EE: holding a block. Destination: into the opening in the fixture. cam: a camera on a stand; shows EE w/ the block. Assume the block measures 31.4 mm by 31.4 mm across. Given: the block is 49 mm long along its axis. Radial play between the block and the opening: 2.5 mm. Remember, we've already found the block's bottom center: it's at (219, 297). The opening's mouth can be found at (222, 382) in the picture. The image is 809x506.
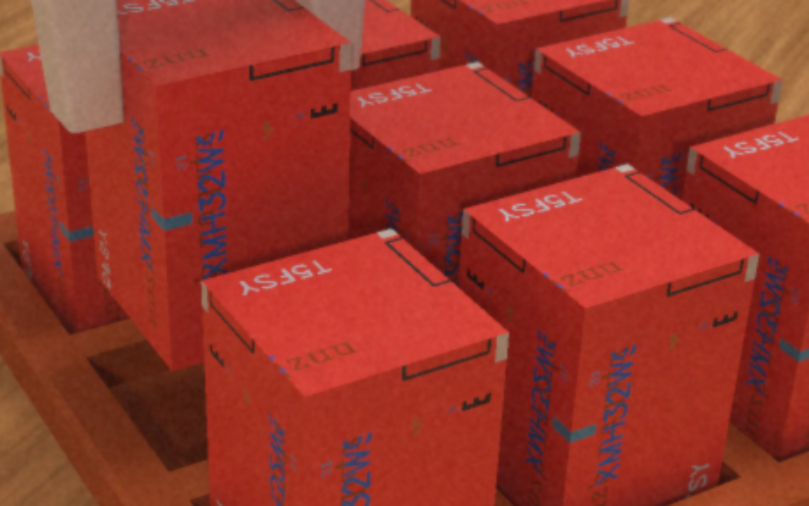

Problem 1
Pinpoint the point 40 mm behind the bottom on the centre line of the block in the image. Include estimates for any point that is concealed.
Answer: (212, 80)
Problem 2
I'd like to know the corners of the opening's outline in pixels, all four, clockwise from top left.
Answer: (85, 357), (268, 304), (365, 408), (168, 472)
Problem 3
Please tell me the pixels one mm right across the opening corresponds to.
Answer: 5.8
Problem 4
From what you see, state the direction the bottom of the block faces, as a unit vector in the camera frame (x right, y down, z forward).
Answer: [-0.01, 0.84, 0.55]
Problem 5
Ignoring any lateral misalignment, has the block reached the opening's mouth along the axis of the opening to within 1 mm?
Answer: no
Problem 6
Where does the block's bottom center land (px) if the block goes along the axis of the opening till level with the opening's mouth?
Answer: (222, 378)
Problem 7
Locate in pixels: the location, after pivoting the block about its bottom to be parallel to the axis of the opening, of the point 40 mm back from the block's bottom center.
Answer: (212, 79)
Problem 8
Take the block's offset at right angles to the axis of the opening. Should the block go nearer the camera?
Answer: Yes
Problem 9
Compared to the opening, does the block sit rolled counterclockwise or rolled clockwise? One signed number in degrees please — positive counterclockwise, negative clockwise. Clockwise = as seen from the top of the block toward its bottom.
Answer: 0
